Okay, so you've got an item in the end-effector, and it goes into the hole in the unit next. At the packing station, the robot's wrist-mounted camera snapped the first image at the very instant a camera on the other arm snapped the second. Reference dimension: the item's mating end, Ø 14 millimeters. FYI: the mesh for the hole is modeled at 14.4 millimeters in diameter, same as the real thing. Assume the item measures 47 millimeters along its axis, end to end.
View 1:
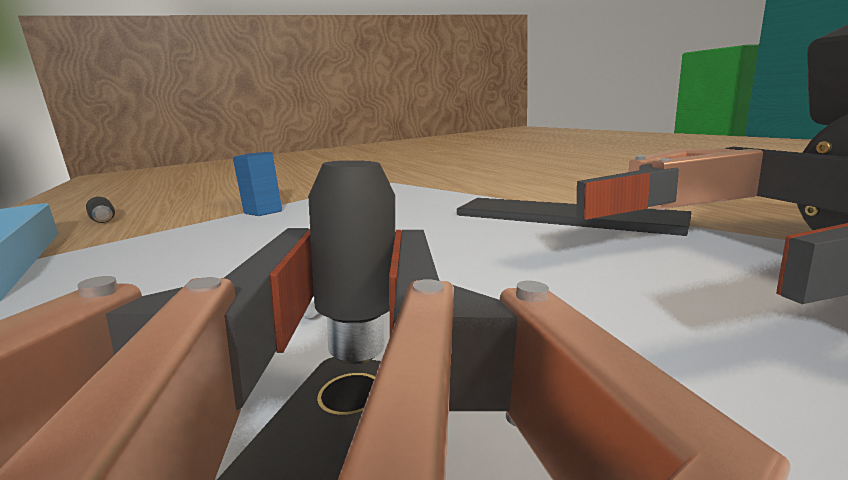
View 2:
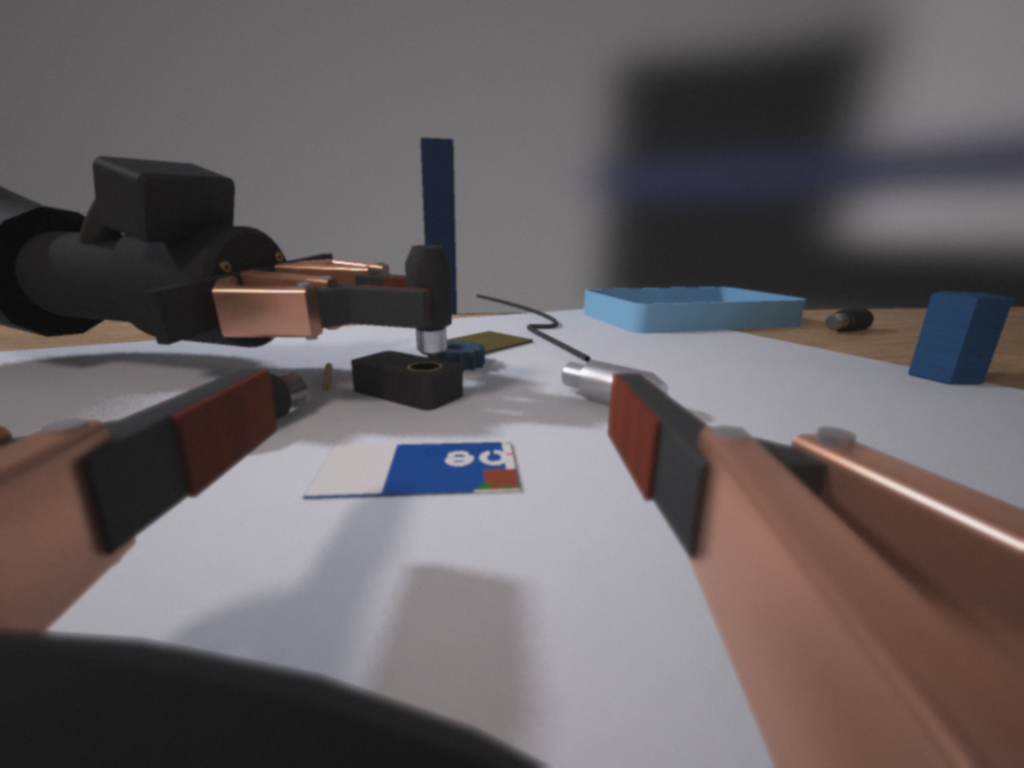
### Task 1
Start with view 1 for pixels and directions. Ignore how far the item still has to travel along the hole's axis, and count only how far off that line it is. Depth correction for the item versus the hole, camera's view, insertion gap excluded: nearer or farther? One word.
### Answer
nearer
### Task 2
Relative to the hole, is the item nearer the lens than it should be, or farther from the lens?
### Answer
Farther
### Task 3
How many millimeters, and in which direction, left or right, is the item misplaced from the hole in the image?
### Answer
2.8 mm, right
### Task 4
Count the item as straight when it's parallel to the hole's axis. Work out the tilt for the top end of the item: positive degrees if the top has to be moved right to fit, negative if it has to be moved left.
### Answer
-5°
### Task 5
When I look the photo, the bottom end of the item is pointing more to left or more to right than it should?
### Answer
left
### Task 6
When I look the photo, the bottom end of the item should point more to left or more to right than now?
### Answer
right
